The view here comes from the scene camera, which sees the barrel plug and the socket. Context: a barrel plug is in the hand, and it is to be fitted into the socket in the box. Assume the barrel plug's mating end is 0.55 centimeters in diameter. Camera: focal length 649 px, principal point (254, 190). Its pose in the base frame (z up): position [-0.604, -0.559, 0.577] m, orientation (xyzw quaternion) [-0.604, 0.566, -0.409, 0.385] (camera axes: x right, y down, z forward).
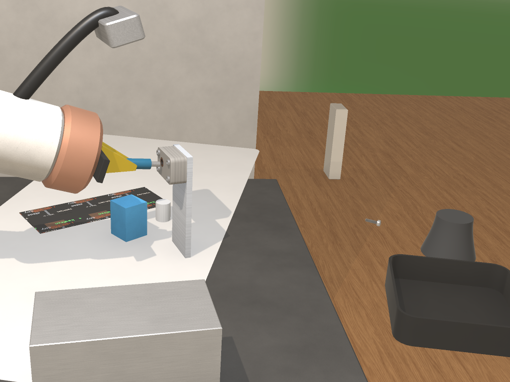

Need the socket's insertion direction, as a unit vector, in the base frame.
[0.45, -0.89, 0.00]
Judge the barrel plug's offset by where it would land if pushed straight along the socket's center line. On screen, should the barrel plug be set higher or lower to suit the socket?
higher
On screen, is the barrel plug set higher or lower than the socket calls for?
lower
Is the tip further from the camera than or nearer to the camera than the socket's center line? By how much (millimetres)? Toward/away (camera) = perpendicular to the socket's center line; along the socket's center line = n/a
Hard to tell from this view: probably between 2 mm nearer and 14 mm further. A closer look or another angle would help.
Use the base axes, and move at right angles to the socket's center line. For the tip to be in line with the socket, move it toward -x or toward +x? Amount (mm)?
Unclear from this view: probably between 7 mm -x and 5 mm +x. I'd look again from closer, or from another side.
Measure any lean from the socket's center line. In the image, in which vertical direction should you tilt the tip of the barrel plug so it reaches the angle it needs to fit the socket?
Up
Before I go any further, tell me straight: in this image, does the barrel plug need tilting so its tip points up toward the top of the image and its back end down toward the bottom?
Yes
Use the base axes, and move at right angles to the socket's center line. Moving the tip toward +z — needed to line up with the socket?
Yes
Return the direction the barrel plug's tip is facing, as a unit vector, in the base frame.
[0.44, -0.89, -0.11]
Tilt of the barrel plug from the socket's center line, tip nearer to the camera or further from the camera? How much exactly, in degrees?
Hard to tell from this view: somewhere between 3 deg nearer and 29 deg further. A closer look or another angle would help.
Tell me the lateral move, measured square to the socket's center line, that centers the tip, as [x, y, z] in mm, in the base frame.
[0.1, 0.0, 2.1]
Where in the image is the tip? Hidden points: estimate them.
(160, 164)
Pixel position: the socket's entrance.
(161, 162)
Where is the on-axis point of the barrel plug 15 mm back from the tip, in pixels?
(146, 163)
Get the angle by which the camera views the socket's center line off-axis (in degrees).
73
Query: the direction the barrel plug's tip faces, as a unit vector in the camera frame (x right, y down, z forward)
[0.89, 0.00, 0.45]
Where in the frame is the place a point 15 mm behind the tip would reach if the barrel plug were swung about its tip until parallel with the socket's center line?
(146, 165)
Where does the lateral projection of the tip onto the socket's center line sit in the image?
(160, 162)
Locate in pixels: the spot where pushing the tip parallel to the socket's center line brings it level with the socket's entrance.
(161, 164)
